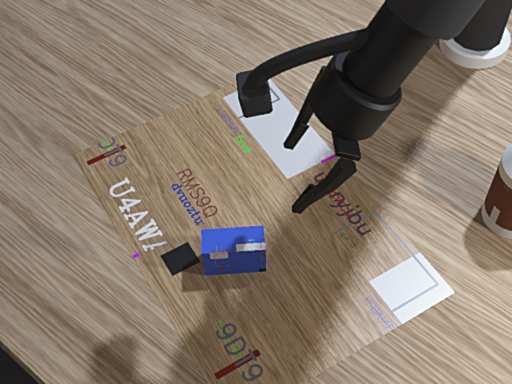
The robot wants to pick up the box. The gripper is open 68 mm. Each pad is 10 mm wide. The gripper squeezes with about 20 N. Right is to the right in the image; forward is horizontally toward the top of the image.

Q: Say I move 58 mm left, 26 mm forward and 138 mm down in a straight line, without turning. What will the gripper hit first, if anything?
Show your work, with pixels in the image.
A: Path of the gripper's tip: (291, 177) to (236, 233)
Height above the table: 145 mm to 7 mm
After 107 mm, a finger hits the box at (257, 249).
Answer: The box
